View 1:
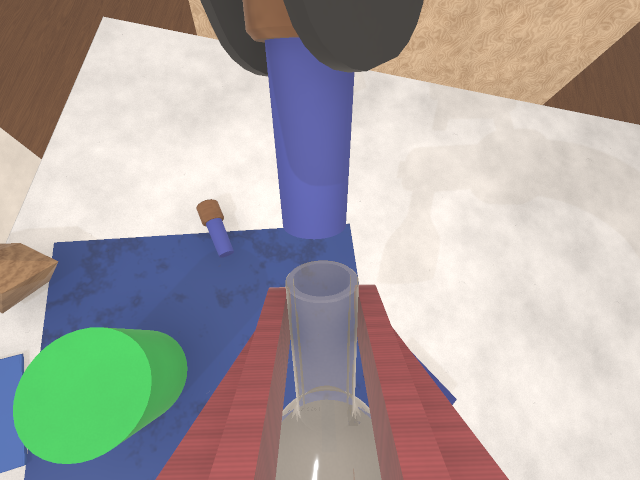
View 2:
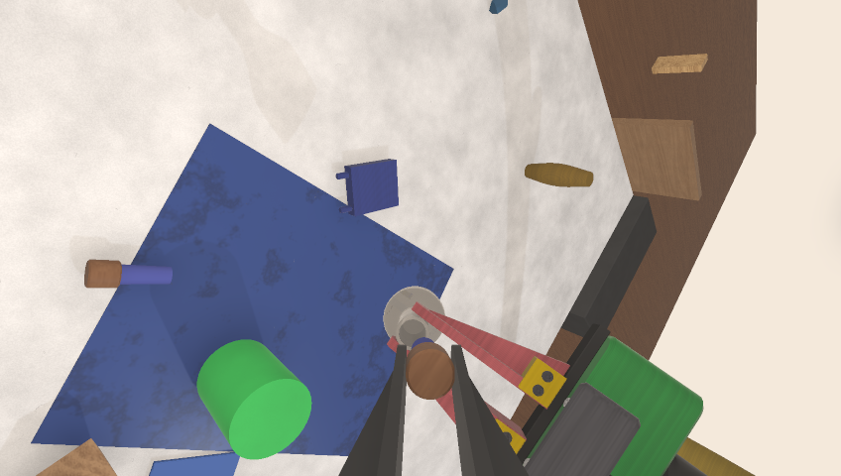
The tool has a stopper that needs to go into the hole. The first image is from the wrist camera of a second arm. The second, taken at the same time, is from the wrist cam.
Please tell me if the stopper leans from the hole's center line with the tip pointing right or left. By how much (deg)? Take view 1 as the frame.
left, 1°
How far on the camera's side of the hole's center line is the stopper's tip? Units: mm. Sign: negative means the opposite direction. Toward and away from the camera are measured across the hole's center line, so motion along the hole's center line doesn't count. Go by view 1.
7.5
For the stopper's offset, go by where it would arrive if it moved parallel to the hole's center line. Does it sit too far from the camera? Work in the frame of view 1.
No.
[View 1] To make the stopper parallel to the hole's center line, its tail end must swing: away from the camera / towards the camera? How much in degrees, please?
away, 2°
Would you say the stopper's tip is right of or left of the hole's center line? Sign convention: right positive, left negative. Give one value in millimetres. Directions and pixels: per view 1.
-1.1
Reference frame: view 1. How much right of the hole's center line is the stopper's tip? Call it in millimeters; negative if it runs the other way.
-1.1
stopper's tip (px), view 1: [314, 223]
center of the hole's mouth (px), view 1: [321, 278]
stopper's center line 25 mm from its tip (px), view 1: [311, 71]
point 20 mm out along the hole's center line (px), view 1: [319, 196]
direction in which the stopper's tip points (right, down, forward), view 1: [0.01, 0.87, 0.49]
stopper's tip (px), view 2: [424, 350]
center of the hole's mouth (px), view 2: [412, 333]
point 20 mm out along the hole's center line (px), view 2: [411, 339]
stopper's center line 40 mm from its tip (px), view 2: [429, 371]
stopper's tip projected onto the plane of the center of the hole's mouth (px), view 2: [423, 344]
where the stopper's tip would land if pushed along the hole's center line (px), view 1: [317, 298]
